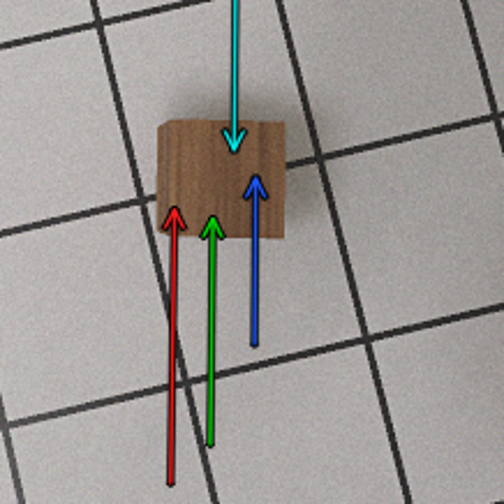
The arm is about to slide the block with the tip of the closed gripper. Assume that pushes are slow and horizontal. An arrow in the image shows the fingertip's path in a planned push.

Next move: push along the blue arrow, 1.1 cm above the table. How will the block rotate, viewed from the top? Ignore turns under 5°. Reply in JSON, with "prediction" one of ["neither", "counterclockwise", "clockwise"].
{"prediction": "counterclockwise"}
